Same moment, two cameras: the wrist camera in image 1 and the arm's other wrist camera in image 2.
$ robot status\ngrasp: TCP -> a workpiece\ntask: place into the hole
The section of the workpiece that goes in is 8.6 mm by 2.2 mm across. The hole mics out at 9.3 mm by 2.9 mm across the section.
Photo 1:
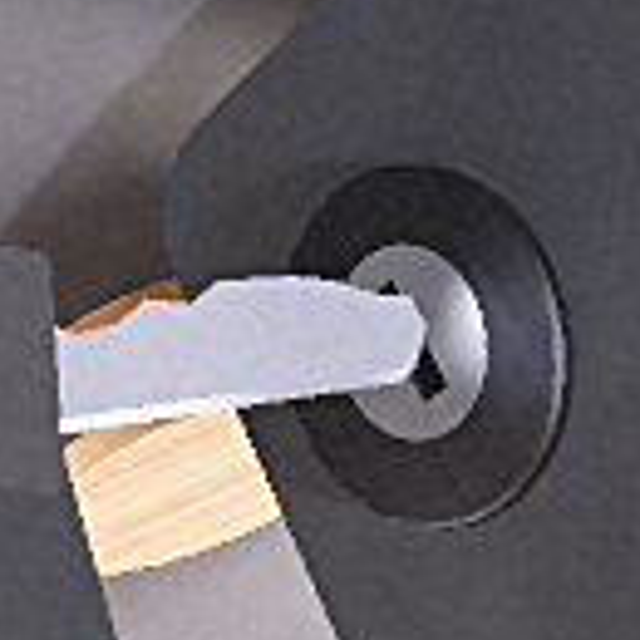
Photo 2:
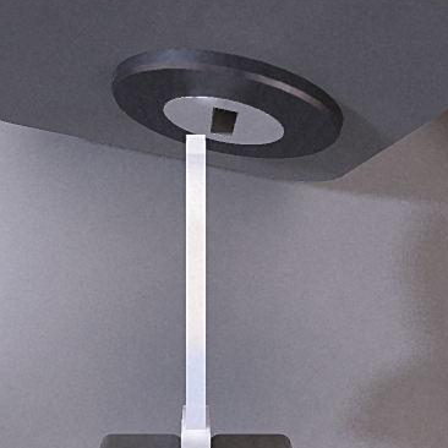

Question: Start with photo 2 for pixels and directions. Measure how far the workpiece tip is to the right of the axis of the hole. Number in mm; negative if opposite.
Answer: -2.9

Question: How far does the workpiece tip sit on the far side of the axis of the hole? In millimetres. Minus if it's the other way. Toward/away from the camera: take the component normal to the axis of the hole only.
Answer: +0.3

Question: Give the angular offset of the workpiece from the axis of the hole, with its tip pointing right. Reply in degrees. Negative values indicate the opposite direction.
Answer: -12

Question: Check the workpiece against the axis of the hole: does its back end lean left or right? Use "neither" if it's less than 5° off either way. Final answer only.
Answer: right
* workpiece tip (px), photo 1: (410, 318)
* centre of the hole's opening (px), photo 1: (407, 340)
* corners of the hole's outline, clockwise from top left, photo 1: (368, 298), (391, 278), (448, 385), (423, 405)
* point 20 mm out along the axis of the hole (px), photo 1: (224, 338)
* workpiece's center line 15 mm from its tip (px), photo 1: (252, 339)
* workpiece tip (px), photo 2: (195, 138)
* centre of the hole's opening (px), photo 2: (223, 123)
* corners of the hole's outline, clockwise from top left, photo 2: (213, 106), (238, 111), (231, 137), (210, 132)
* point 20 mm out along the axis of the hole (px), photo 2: (189, 286)
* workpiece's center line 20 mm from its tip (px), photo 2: (195, 304)
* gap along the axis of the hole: 2.4 mm
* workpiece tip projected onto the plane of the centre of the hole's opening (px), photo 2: (199, 118)
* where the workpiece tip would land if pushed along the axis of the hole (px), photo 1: (430, 319)

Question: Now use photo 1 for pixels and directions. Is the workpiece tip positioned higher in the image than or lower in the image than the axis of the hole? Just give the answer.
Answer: higher

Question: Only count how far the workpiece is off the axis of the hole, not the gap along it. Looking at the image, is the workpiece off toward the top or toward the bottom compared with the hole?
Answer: It's off toward the top of the image.
